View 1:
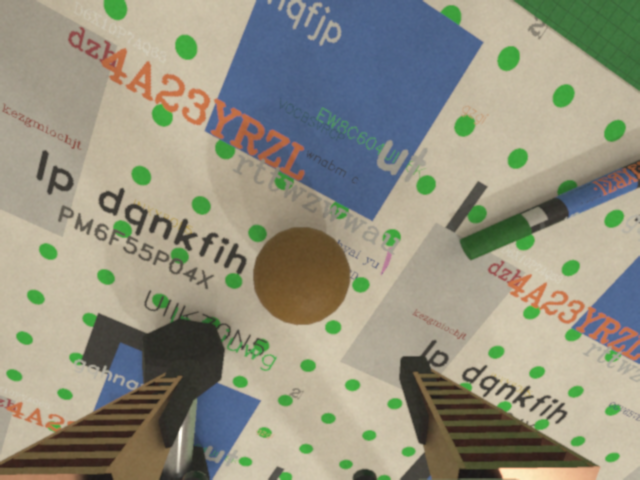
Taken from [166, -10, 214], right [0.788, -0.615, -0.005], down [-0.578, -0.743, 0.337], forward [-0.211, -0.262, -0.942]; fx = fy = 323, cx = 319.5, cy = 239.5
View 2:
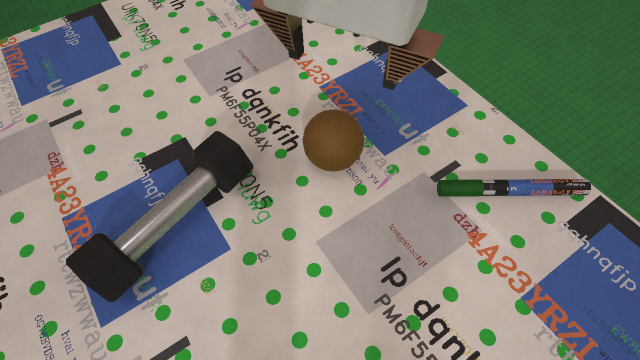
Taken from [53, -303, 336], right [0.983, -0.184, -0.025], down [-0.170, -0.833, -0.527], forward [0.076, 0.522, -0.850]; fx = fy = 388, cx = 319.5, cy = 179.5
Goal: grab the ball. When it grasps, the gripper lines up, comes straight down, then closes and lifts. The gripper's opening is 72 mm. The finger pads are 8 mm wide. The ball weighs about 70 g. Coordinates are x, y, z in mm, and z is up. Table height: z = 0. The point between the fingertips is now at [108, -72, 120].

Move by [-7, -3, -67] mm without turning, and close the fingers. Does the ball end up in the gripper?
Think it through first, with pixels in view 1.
Open fingertips: [237, 294] and [365, 292]
Their height above the table: 53 mm
Way in: clear.
The fingers overlap it by 8 mm from their tips.
They meet a corner or a slope.
That's too steep for friction to hold.
Answer: No

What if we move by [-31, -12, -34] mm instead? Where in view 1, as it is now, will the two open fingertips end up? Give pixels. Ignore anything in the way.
[197, 368] and [343, 365]

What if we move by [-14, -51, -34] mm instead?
[276, 401] and [416, 398]

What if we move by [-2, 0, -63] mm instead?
[238, 291] and [369, 288]

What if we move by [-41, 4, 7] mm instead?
[109, 432] and [304, 429]

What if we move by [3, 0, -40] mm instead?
[235, 307] and [385, 304]

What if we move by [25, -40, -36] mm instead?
[321, 344] and [470, 341]

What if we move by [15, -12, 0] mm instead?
[253, 372] and [452, 369]
